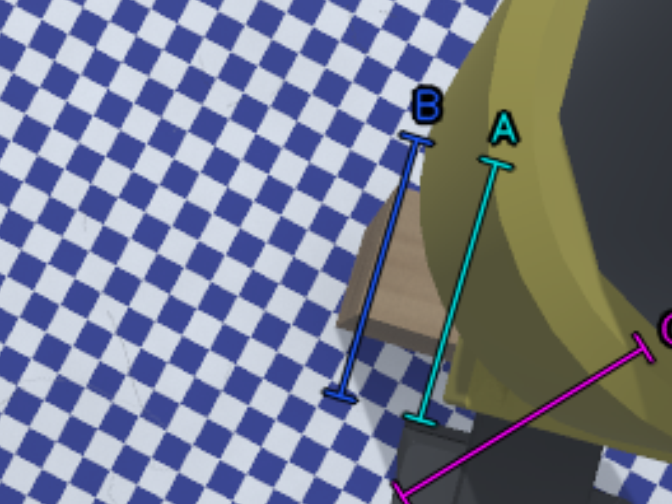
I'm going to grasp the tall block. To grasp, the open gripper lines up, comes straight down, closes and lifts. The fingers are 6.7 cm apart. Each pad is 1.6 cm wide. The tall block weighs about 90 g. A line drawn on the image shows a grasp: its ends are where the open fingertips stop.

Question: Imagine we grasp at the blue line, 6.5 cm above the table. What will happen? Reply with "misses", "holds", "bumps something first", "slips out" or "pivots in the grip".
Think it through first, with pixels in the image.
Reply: Open fingertips: [340, 396] and [416, 139]
Way in: clear.
The fingers overlap it by 4.0 cm from their tips.
Width at the pads: 2.9 cm
Once gripped, the pads press on it head-on.
Weight: about 90 g
Center of mass: [450, 293], 2.1 cm horizontally from the middle of where it's gripped
The pads can hold that.
Answer: holds
